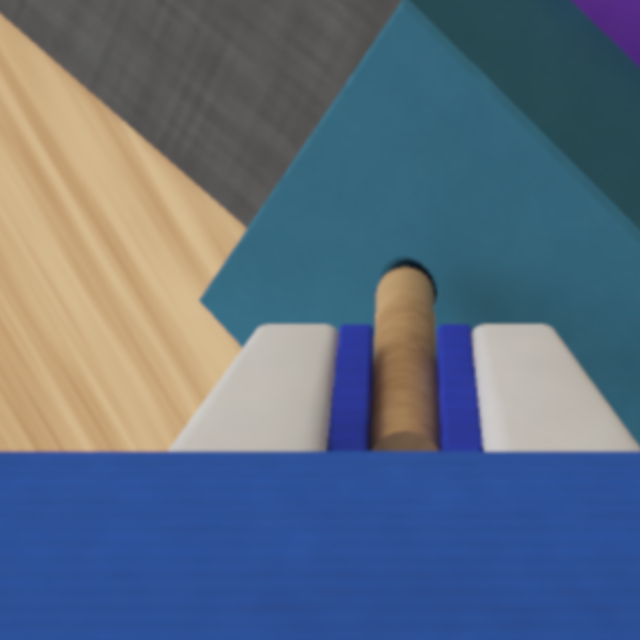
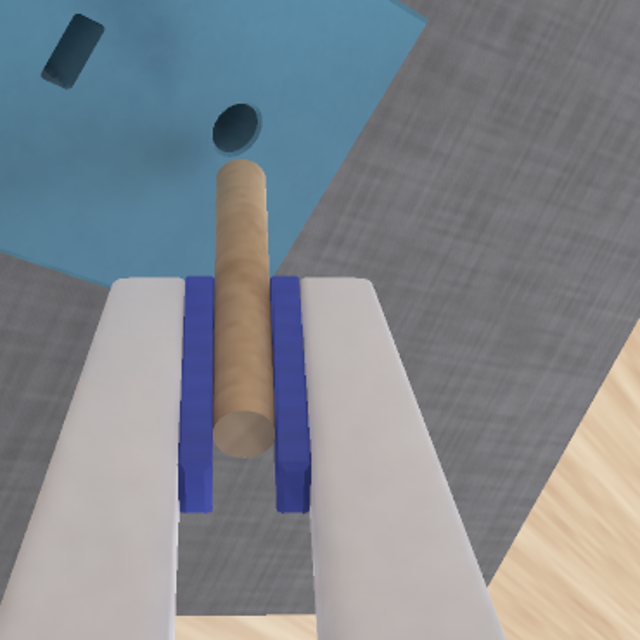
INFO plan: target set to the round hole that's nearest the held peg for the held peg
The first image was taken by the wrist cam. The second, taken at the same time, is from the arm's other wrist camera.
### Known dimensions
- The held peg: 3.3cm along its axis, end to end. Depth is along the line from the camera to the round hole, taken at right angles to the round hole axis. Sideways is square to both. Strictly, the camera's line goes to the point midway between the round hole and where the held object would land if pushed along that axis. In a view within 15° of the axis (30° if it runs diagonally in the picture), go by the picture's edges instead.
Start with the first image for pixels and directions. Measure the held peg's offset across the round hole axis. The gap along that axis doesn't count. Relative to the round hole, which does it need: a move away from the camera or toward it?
away
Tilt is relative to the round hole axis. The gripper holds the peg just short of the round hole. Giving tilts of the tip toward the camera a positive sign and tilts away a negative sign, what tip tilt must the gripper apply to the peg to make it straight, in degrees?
+29°
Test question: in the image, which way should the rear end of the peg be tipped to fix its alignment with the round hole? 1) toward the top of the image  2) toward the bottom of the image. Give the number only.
1
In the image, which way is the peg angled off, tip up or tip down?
Tip up
